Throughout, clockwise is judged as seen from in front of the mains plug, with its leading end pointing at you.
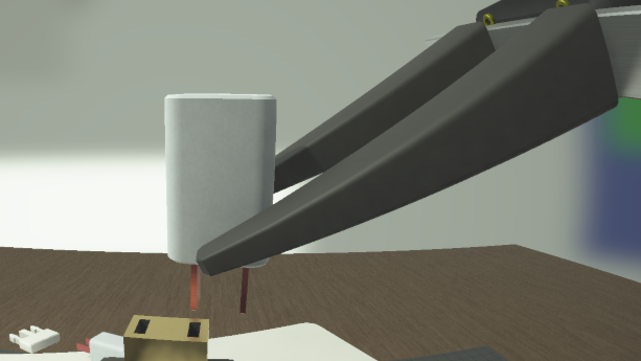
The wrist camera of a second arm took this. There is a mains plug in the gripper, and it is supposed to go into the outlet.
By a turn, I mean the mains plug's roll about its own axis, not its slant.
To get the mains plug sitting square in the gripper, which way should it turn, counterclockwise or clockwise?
clockwise
